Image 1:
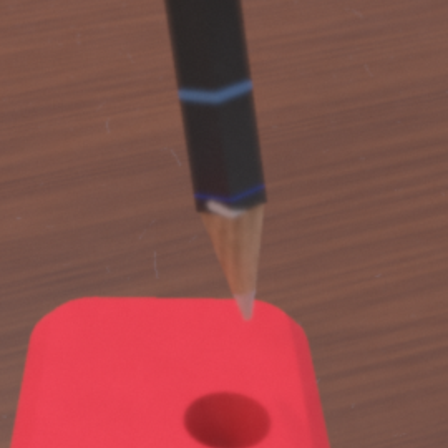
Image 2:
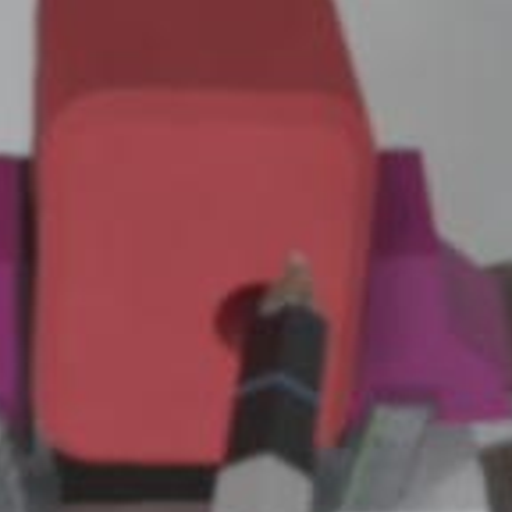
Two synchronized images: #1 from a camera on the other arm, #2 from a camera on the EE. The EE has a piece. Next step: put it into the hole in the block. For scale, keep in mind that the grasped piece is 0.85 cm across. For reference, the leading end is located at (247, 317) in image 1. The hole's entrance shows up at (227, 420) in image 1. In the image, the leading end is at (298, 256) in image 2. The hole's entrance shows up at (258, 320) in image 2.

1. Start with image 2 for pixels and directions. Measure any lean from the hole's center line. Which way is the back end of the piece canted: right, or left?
It's canted left.

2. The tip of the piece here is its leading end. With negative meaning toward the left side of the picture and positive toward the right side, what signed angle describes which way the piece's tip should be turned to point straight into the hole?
-10°

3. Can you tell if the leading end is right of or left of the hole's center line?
Right

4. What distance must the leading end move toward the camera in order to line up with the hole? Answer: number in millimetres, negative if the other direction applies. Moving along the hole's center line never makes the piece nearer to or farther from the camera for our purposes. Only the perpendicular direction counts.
-9.4

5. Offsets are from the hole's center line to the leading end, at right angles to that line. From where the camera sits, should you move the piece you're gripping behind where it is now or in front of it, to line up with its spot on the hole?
Behind

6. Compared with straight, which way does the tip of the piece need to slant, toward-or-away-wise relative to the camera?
Toward the camera
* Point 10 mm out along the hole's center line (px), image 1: (232, 335)
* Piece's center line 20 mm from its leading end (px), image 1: (224, 152)
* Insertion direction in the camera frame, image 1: [-0.05, 0.95, 0.30]
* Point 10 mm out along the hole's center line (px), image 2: (268, 376)
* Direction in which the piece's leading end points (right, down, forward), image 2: [0.08, -0.48, 0.87]
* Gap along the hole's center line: 5.1 mm
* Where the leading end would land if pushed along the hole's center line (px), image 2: (292, 229)
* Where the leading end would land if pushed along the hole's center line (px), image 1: (244, 357)
